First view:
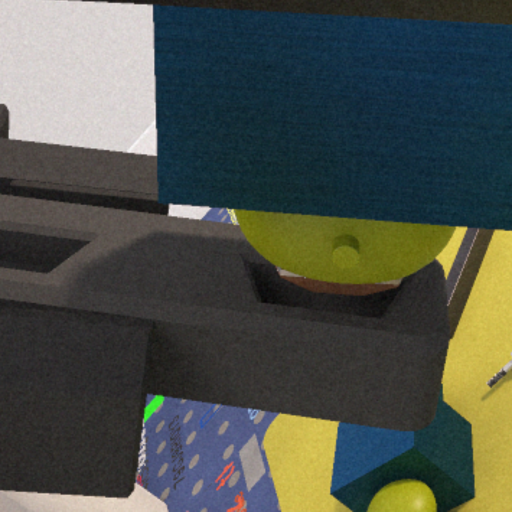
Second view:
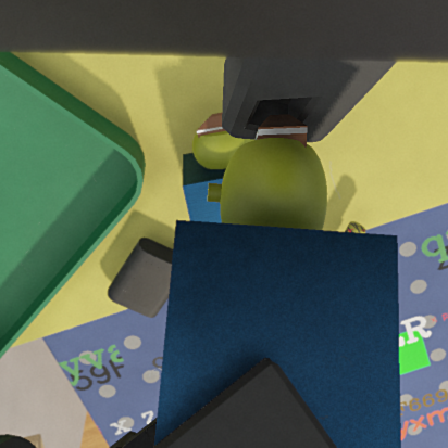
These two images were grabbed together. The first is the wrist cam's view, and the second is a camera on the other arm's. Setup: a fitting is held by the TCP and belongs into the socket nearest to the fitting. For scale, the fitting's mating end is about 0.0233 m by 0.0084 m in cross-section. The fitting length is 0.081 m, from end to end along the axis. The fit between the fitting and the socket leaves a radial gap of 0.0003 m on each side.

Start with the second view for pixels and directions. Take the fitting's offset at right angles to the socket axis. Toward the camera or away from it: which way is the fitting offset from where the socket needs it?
Away

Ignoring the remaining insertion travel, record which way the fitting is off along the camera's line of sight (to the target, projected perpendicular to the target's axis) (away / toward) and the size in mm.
Away, 1.9 mm

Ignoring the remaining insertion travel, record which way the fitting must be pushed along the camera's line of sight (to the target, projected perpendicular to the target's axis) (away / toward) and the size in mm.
Toward, 1.9 mm

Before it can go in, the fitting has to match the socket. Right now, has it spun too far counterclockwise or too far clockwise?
counterclockwise

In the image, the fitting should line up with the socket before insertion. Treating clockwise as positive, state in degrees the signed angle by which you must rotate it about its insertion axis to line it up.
+3°

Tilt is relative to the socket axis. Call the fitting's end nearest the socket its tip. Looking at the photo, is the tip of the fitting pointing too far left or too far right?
It's pointing too far right.
